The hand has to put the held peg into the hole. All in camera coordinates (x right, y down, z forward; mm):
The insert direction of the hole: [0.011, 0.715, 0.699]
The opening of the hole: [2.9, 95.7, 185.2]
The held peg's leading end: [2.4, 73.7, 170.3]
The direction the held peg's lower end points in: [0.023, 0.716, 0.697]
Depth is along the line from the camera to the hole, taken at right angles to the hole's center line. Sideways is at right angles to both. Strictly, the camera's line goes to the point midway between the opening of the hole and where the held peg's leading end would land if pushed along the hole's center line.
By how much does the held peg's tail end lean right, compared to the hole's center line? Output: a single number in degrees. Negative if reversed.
-1

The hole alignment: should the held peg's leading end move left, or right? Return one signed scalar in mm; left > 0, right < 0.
-0.2

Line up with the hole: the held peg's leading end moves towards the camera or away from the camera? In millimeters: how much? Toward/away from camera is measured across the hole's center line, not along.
towards, 4.7 mm
